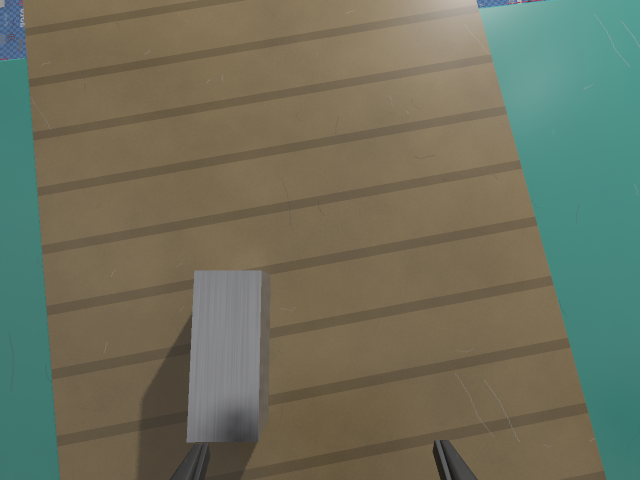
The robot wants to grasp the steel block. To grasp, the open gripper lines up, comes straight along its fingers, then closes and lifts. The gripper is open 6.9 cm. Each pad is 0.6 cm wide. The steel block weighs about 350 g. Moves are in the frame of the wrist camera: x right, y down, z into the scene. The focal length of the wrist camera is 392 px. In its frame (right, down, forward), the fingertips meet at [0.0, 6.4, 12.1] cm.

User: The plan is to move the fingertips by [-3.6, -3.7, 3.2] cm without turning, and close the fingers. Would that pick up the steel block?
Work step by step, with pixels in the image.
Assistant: Open fingertips: [140, 309] and [317, 307]
Their height above the table: 2.4 cm
Way in: clear.
The fingers overlap it by 0.8 cm from their tips.
Width at the pads: 2.5 cm
Once gripped, the pads press on it head-on.
Weight: about 350 g
Center of mass: [233, 348]
The pads can hold that.
Answer: Yes
